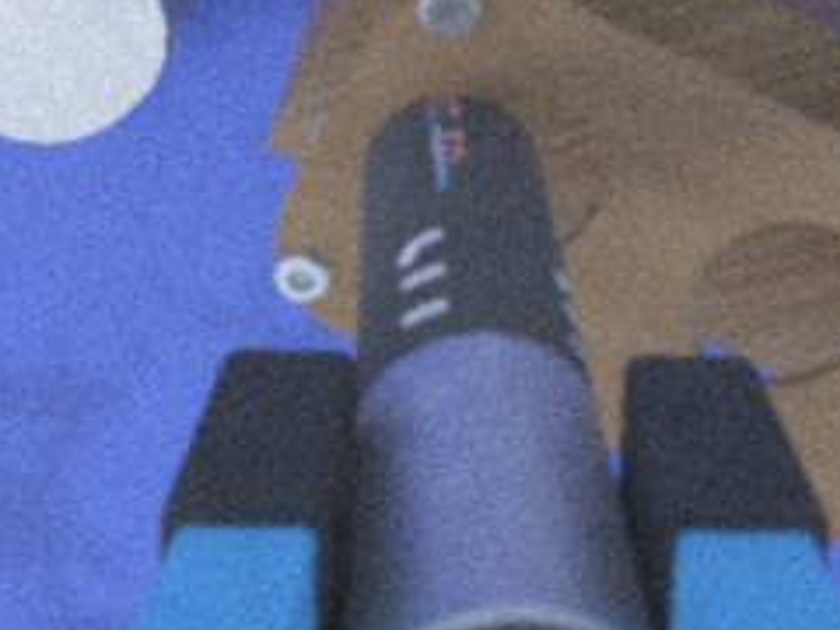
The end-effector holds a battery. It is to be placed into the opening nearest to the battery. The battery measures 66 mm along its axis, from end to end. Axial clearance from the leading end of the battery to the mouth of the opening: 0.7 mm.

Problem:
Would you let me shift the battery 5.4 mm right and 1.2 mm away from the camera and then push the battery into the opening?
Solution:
Not yet. Tilt the battery's back end 4 degrees left, pivoting on its leading end. Then make that move, and push it straight in.
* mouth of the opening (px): [503, 178]
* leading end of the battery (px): [450, 172]
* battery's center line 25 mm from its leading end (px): [465, 315]
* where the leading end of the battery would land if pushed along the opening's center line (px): [451, 168]
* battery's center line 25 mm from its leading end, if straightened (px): [445, 320]
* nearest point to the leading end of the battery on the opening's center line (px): [503, 182]
